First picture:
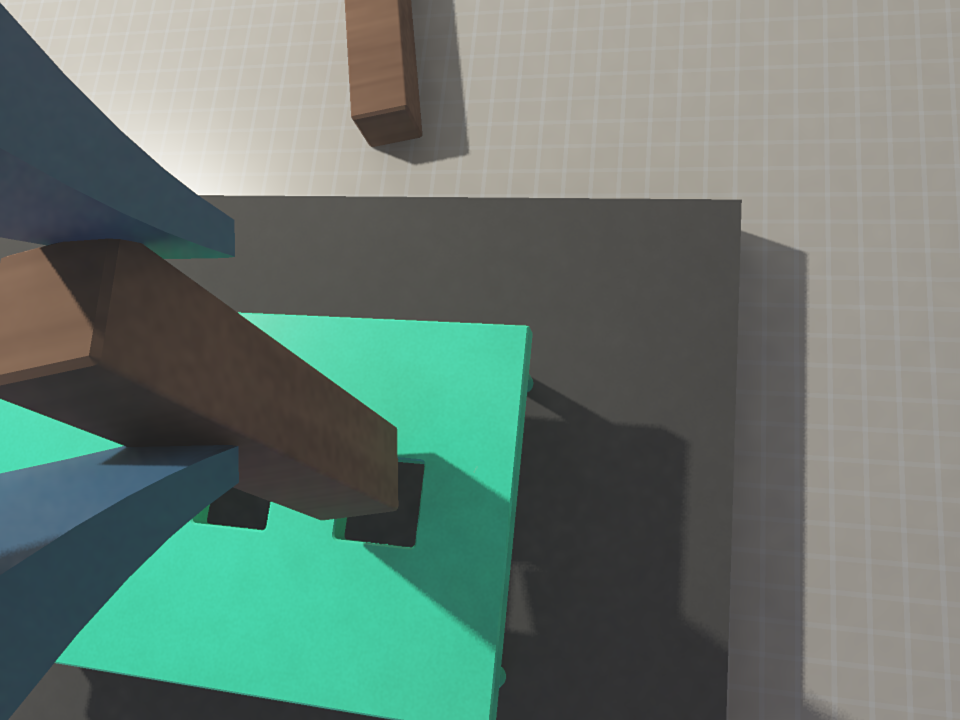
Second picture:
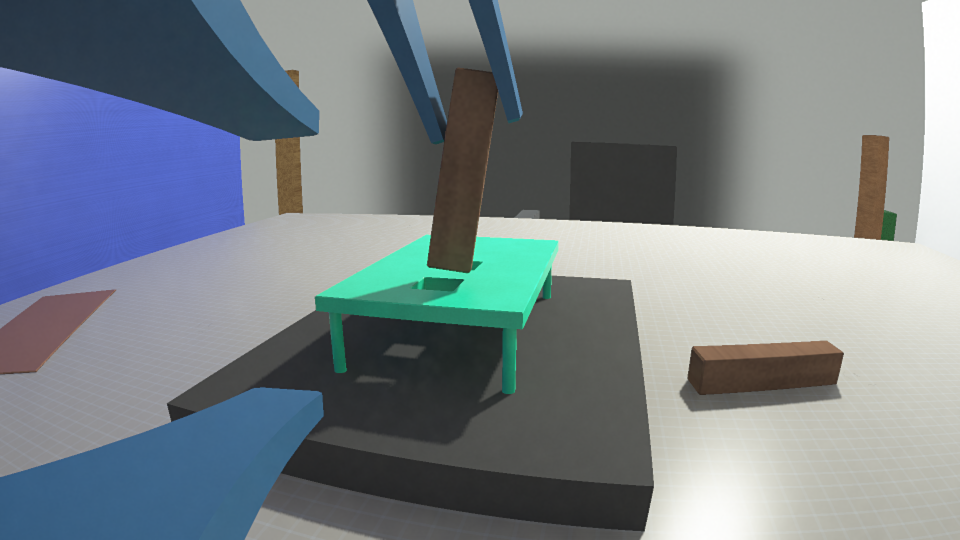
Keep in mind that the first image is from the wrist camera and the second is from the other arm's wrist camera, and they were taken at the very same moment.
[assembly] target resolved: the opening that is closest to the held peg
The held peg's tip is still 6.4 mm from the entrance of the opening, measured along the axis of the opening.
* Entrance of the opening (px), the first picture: (378, 500)
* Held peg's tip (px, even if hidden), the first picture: (359, 474)
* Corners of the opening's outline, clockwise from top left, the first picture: (345, 454), (424, 461), (414, 548), (332, 538)
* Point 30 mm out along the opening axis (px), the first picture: (322, 486)
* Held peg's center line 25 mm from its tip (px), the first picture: (296, 439)
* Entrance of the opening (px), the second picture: (437, 283)
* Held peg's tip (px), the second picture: (449, 267)
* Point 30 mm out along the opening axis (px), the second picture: (436, 210)
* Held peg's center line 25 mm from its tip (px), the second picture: (458, 206)
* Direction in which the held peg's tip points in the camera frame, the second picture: [-0.15, 0.98, 0.15]
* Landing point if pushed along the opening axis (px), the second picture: (450, 282)
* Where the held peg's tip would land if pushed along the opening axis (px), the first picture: (370, 477)
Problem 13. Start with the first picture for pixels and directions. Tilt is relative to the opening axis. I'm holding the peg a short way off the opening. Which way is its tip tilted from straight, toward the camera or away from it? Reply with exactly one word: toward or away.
toward
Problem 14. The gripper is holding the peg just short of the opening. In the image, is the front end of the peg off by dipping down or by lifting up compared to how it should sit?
down
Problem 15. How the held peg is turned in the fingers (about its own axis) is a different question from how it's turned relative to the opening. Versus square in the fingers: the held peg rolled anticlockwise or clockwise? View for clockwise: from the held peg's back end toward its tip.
Anticlockwise
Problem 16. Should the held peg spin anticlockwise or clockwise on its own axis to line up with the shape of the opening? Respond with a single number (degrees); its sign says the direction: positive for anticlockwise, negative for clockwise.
-12
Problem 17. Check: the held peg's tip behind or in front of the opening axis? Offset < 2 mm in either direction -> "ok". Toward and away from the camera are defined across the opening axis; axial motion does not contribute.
Behind
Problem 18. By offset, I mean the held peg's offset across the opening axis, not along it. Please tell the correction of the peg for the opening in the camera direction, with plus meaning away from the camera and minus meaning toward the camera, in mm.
-3.3 mm
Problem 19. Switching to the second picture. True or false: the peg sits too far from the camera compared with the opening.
True
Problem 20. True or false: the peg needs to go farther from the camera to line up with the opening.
False
